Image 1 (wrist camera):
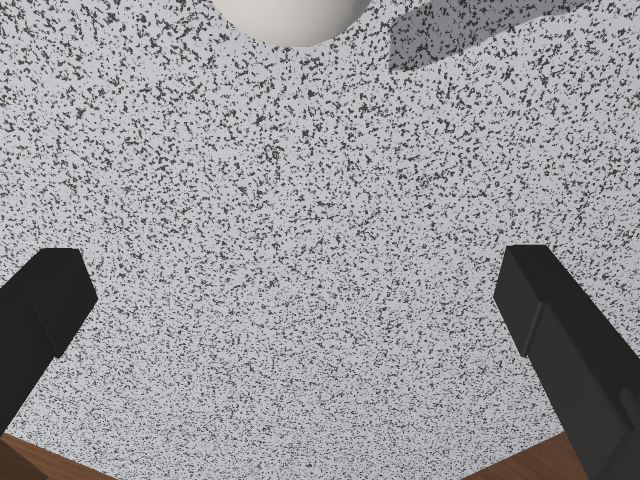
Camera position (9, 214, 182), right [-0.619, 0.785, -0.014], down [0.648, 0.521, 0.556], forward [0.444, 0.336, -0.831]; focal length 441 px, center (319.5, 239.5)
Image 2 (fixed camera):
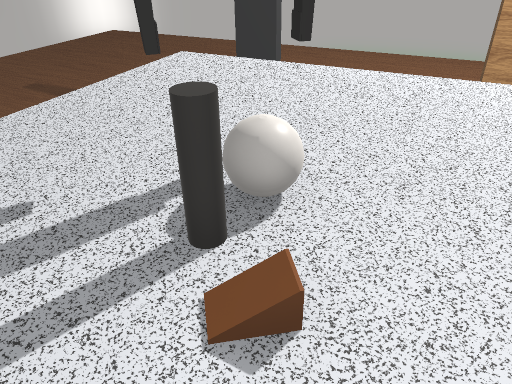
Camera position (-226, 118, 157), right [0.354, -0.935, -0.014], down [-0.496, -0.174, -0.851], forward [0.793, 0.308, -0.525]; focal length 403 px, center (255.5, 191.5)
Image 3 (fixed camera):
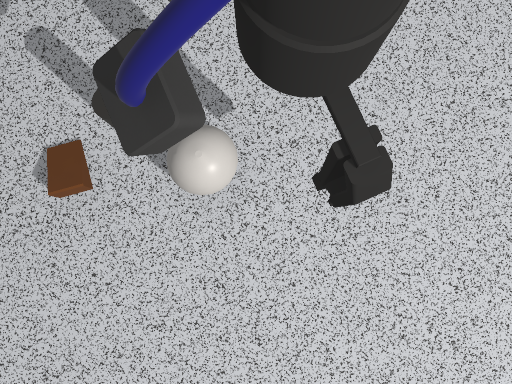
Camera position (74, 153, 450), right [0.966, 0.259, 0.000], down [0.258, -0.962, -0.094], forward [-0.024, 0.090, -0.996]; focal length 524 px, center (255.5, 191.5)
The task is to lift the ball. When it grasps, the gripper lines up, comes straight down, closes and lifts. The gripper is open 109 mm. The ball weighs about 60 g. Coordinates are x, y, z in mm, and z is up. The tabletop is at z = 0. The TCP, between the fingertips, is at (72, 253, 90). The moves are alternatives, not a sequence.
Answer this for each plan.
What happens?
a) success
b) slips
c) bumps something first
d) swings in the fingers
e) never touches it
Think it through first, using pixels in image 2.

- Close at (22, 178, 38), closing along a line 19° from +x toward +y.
Open fingertips: (312, 186) and (299, 116)
Their height above the table: 38 mm
Way in: clear.
The fingers overlap it by 12 mm from their tips.
They meet a corner or a slope.
That's too steep for friction to hold.
Answer: b

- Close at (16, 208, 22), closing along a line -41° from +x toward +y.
Open fingertips: (188, 181) and (321, 146)
Their height above the table: 22 mm
Way in: clear.
The fingers overlap it by 35 mm from their tips.
Width at the pads: 57 mm
Once gripped, the pads press on it head-on.
Weight: about 60 g
Center of mass: (263, 156), 3 mm horizontally from the middle of where it's gripped
The pads can hold that.
Answer: a

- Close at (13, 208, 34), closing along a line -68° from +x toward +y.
Open fingertips: (180, 151) and (336, 147)
Their height above the table: 34 mm
Way in: clear.
The fingers overlap it by 23 mm from their tips.
Width at the pads: 55 mm
Once gripped, the pads press on it about 10° from head-on.
Weight: about 60 g
Center of mass: (263, 156), 1 mm horizontally from the middle of where it's gripped
The pads can hold that.
Answer: a

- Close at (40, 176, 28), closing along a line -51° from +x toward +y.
Open fingertips: (242, 159) and (377, 137)
Their height above the table: 28 mm
Way in: a finger hits the ball at (239, 126).
Answer: c

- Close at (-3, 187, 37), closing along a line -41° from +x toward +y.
Open fingertips: (201, 180) and (346, 141)
Their height above the table: 37 mm
Way in: a finger hits the plastic cylinder at (196, 89).
Answer: c
